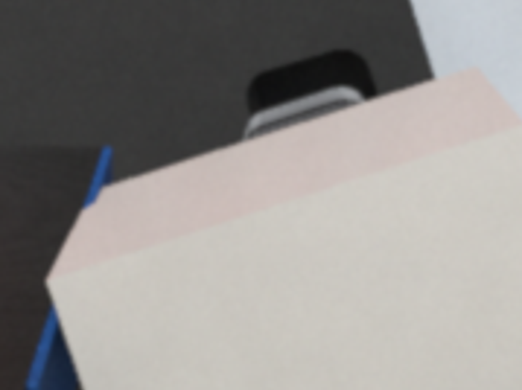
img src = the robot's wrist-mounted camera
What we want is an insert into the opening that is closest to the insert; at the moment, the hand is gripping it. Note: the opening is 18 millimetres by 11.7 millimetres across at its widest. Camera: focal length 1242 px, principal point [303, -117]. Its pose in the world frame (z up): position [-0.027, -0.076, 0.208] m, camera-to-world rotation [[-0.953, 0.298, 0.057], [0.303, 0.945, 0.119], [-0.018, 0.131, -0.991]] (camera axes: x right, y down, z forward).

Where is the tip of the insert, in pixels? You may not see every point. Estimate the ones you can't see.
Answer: [310, 136]
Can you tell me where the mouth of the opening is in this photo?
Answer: [312, 99]
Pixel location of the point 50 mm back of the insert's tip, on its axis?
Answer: [324, 268]
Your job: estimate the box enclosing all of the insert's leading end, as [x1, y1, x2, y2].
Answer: [248, 89, 372, 183]
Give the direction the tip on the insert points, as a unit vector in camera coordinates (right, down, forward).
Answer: [-0.02, -0.04, 1.00]
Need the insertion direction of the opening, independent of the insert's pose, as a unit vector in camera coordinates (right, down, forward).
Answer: [0.02, -0.13, 0.99]
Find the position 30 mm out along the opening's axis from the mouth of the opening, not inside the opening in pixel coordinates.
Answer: [309, 177]
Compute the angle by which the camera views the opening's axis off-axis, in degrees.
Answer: 17°
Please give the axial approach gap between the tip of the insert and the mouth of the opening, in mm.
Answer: 8.0 mm
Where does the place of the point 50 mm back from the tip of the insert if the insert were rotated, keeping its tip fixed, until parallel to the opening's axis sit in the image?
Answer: [303, 313]
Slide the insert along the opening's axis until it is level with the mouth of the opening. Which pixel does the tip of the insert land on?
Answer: [311, 117]
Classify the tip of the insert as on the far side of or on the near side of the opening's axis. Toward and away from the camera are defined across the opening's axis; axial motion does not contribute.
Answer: Far side
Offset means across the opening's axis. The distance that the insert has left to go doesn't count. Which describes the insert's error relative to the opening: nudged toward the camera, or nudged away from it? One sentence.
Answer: It's nudged away from the camera.
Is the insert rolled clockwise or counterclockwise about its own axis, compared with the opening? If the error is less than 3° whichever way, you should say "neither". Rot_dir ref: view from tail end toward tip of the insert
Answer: neither
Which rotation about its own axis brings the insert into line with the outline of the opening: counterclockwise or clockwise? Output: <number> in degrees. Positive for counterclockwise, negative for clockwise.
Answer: 0
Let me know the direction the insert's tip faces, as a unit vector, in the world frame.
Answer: [0.06, 0.07, -1.00]
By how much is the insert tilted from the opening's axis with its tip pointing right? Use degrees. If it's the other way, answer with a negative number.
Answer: -2
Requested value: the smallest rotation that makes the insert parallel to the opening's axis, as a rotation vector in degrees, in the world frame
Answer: [-4, 4, 0]
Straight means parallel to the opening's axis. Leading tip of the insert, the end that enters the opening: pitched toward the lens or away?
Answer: Away
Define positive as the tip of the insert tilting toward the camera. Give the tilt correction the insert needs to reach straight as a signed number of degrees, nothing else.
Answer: 5
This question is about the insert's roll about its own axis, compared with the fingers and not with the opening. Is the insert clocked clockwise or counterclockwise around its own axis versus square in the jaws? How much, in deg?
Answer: Counterclockwise, 20°
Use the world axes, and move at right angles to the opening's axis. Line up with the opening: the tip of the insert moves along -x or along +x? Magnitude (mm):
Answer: -x, 1.0 mm
